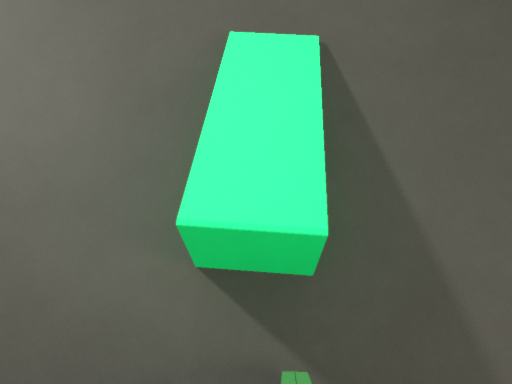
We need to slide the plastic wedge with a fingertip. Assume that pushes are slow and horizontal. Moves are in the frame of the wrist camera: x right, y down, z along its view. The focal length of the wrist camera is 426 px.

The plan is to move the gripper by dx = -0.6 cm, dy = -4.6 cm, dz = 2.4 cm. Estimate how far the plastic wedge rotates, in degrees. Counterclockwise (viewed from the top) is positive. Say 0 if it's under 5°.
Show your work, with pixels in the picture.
The push goes from (294, 379) to (271, 229).
In the picture, it goes mostly up.
The center of mass is at (262, 154). Projected to the push's height, it's at (262, 166).
The push's line passes through the center of mass.
Pushing up, through the center of mass, slides it with almost no turn.
Answer: 0
